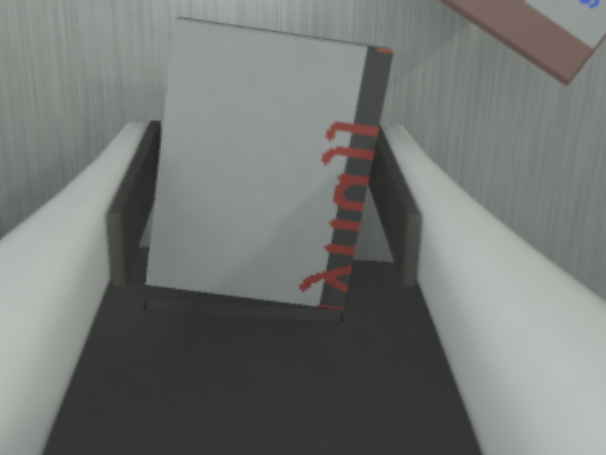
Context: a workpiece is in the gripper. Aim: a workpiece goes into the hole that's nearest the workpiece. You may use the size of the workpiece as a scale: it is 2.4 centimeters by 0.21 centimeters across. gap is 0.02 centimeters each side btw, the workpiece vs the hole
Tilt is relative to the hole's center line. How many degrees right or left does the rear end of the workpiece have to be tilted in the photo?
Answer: 4.4° left.
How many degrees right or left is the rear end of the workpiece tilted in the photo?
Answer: 4.4° right.
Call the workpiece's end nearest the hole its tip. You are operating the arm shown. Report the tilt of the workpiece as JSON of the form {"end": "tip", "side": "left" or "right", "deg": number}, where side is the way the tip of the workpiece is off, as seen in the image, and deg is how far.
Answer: {"end": "tip", "side": "left", "deg": 4.4}
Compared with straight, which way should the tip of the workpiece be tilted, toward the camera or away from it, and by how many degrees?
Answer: Away from the camera, 3.6°
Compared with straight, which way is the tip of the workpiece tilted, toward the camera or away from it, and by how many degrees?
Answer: Toward the camera, 3.6°
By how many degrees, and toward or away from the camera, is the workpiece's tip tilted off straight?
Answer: 3.6 degrees, toward the camera.
